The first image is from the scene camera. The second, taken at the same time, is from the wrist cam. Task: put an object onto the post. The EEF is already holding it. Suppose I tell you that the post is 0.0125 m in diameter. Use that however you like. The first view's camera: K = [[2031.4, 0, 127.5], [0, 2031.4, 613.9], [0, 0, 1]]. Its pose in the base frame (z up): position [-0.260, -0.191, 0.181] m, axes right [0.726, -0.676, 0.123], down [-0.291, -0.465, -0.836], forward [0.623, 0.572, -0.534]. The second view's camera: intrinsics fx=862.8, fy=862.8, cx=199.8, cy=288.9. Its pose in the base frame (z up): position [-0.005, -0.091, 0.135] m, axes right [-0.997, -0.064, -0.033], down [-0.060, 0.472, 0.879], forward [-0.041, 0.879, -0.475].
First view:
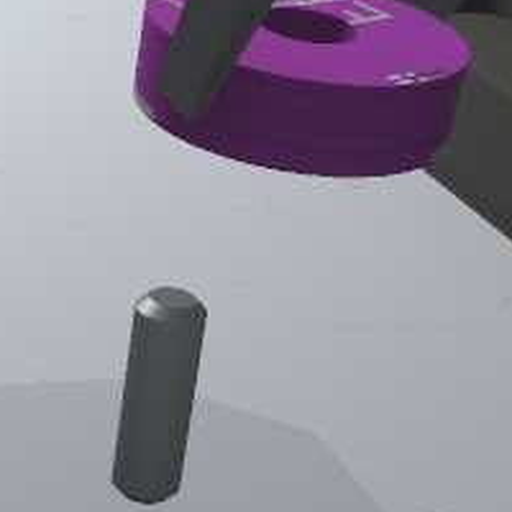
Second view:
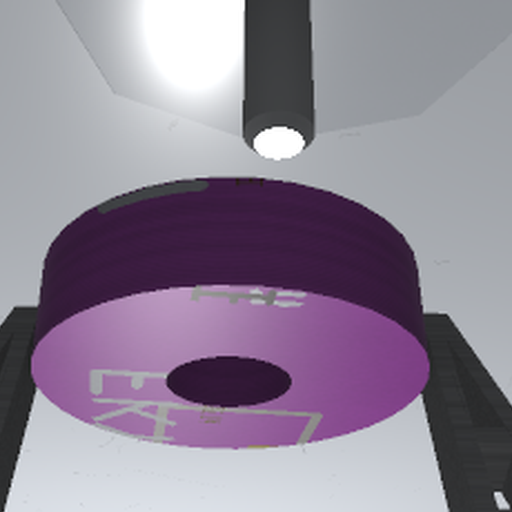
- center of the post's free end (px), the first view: (172, 297)
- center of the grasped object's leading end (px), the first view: (291, 114)
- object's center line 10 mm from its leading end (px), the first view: (302, 53)
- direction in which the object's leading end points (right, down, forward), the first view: [-0.13, 0.82, 0.56]
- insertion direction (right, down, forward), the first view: [-0.12, 0.84, 0.53]
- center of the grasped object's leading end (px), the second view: (228, 287)
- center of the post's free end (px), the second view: (279, 143)
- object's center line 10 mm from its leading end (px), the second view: (228, 352)
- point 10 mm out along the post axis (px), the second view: (279, 191)
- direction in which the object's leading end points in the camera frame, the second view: [0.02, -0.87, 0.50]
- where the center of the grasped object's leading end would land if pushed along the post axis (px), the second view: (232, 95)
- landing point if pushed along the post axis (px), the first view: (257, 312)

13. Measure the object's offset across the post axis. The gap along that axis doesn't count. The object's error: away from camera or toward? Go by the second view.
Toward the camera.

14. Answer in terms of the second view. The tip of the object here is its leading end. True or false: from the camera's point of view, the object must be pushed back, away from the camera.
True

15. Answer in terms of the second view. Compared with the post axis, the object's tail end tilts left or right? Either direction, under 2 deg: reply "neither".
neither

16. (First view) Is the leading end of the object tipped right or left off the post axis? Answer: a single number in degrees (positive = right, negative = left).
-1
